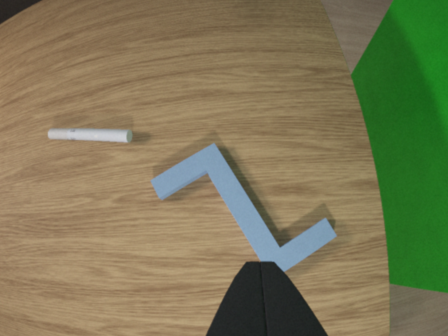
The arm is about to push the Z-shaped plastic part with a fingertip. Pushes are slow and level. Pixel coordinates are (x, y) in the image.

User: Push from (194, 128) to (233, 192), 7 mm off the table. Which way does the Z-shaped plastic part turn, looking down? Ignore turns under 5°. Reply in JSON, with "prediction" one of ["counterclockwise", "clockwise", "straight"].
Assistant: {"prediction": "straight"}
